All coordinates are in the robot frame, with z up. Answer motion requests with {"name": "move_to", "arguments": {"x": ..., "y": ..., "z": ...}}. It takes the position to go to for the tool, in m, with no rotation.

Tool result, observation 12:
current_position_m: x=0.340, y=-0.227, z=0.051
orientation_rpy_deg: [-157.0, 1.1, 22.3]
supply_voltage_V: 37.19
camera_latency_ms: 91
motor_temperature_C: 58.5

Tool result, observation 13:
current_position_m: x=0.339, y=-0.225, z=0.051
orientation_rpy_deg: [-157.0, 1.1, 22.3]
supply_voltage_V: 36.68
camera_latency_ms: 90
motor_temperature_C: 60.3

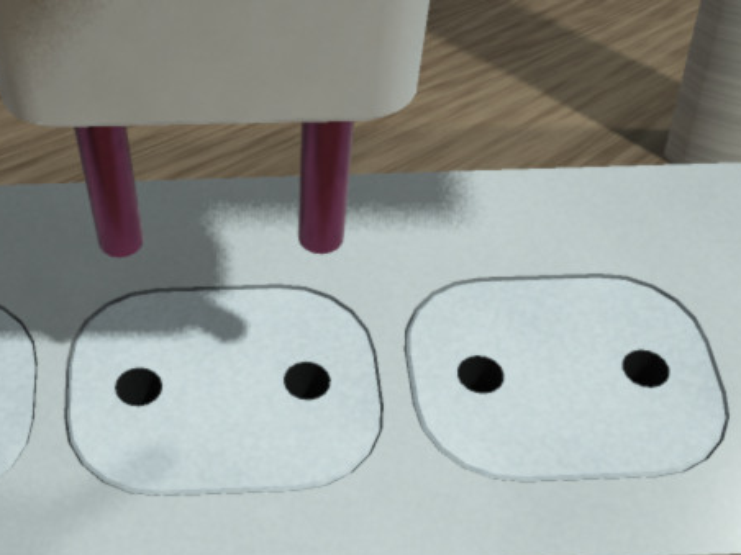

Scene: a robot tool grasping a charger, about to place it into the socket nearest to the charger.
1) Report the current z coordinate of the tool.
0.051
